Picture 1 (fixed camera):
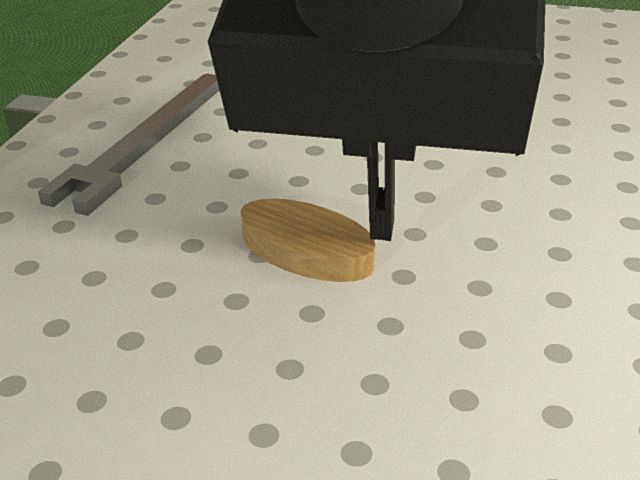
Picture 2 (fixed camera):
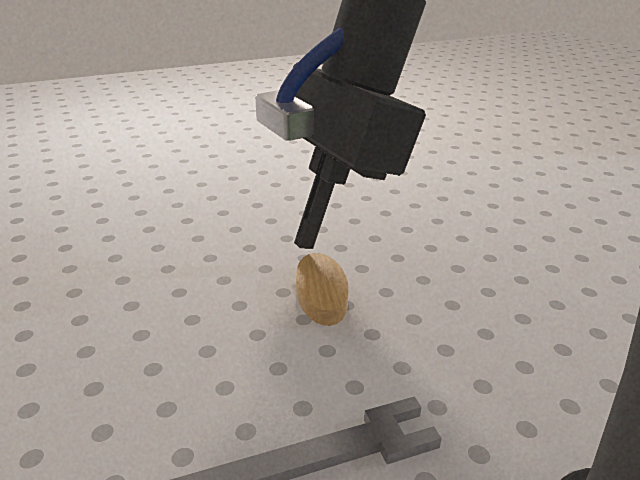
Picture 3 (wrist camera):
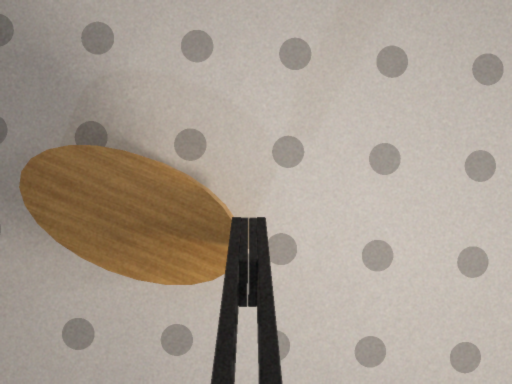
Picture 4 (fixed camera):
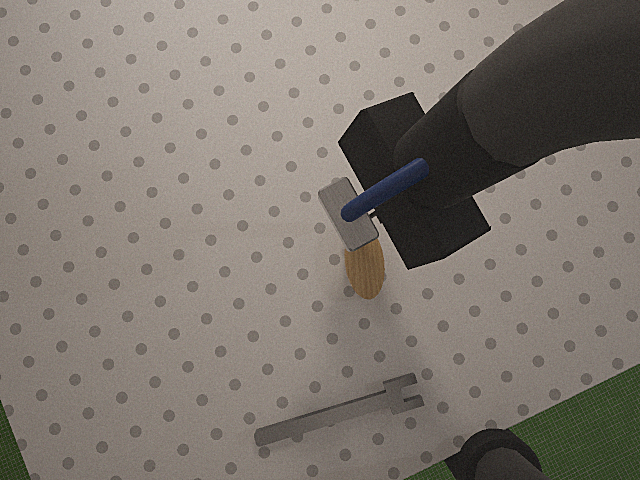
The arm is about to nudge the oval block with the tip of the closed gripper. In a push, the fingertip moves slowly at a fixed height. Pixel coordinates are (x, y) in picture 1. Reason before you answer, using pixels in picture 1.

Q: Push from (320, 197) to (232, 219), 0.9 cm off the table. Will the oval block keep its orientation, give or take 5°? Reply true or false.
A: Center of mass: (306, 238)
Looking along the push, its line passes 3.6 cm right of the center of mass.
Pushing on the right turns it counterclockwise.
Answer: false
